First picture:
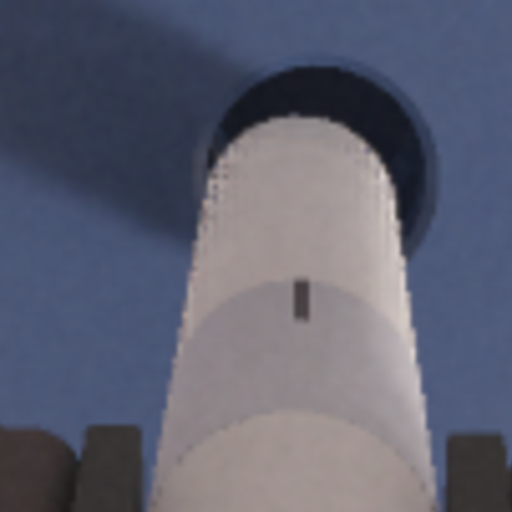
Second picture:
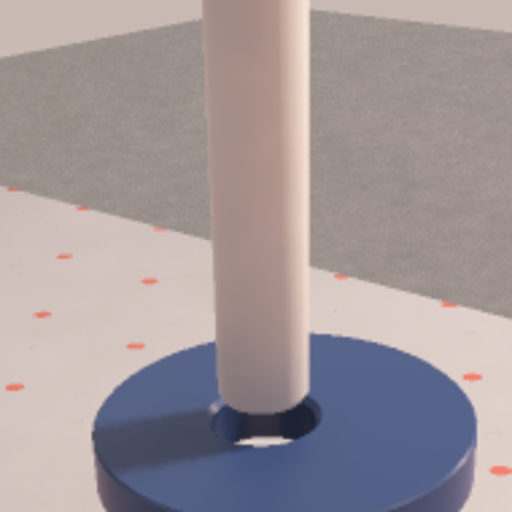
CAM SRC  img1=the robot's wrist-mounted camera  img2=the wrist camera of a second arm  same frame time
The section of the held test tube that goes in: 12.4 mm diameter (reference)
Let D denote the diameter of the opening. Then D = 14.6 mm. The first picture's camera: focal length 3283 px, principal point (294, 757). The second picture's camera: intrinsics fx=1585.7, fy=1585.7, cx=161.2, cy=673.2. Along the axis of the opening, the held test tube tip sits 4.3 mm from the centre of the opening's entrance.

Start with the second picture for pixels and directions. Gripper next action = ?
Shift the held test tube 1.7 mm away from the camera. Then guide it straight in.
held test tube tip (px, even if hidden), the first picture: (298, 211)
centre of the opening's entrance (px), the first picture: (316, 180)
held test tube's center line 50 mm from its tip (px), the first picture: (295, 387)
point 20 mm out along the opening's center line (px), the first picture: (316, 236)
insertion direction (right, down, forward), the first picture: [0.00, -0.33, 0.94]
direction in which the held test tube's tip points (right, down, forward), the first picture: [0.00, -0.33, 0.94]
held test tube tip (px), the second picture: (263, 393)
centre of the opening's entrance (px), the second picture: (263, 415)
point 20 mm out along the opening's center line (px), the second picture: (260, 281)
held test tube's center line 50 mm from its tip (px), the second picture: (255, 14)
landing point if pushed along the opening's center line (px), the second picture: (264, 421)
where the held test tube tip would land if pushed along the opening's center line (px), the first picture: (299, 199)
